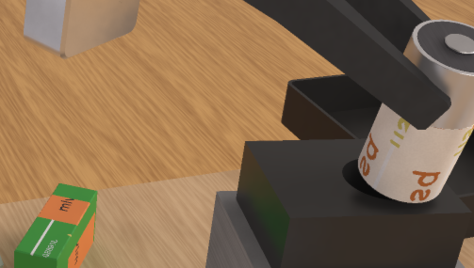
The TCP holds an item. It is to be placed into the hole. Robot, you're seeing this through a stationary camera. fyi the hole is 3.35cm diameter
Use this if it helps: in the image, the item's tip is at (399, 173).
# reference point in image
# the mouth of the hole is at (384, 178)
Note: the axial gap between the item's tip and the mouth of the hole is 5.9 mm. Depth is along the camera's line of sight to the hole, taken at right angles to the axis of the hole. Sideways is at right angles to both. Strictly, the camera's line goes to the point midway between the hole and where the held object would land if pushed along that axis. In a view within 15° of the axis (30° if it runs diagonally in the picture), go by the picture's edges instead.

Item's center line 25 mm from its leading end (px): (422, 124)
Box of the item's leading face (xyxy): [357, 145, 441, 203]
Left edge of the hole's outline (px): (342, 168)
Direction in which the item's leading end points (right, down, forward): [-0.12, 0.72, 0.68]
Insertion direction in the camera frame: [-0.06, 0.86, 0.51]
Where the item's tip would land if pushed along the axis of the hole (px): (396, 186)
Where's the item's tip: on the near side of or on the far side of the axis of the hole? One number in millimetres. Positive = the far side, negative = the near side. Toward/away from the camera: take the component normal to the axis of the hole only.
-4
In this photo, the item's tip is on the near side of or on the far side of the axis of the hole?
Near side
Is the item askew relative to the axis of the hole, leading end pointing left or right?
Left
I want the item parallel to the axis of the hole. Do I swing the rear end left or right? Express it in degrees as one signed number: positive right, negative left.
-8
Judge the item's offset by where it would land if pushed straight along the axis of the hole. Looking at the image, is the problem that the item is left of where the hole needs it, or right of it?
It's right of it.
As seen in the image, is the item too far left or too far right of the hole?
Too far right
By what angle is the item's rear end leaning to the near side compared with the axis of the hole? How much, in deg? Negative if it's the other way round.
11
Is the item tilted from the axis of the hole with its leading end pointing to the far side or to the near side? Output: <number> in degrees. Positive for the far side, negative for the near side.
11
